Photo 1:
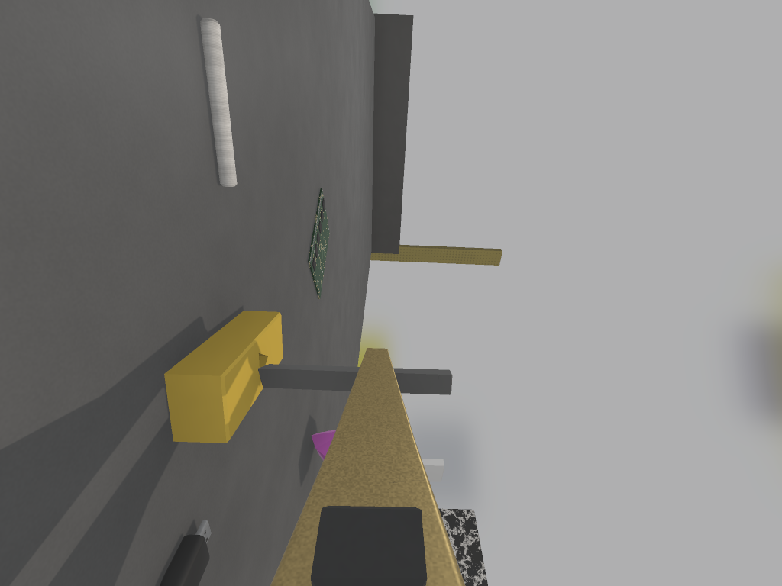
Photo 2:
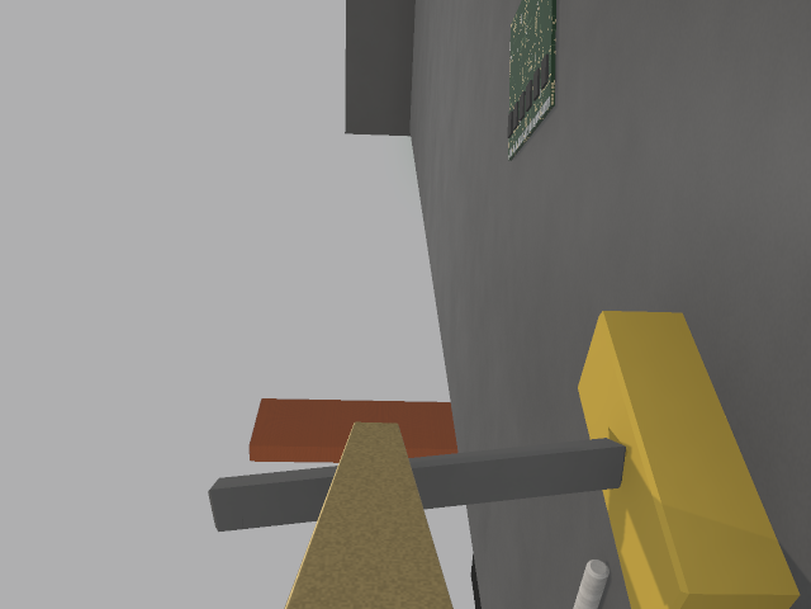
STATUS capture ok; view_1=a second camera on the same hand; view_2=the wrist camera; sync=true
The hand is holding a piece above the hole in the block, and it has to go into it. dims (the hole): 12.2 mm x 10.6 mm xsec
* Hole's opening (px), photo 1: [262, 363]
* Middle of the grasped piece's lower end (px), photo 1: [262, 373]
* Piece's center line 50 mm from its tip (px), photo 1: [387, 377]
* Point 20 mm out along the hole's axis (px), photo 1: [312, 365]
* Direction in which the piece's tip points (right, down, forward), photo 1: [-1.00, -0.01, 0.10]
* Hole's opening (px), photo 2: [616, 456]
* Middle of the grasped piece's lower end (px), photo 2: [619, 456]
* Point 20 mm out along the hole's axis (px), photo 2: [511, 454]
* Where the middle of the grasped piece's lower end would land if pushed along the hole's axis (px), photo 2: [622, 456]
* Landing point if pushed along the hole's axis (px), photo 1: [260, 373]
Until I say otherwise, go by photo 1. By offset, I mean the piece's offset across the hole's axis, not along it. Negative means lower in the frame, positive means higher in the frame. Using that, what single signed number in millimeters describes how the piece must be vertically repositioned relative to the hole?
+4 mm
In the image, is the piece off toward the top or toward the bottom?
Bottom
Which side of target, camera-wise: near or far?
Near.
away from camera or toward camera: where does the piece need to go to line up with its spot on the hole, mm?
away from camera, 1 mm
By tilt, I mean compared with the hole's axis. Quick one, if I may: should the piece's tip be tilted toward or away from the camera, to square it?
Toward
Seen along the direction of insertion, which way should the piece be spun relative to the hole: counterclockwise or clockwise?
It should be spun clockwise.
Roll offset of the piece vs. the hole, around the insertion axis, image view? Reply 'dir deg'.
ccw 13
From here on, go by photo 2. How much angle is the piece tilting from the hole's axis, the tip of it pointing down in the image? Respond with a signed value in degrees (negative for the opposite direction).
-7
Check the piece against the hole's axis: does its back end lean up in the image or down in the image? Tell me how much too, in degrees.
Down, 7 degrees
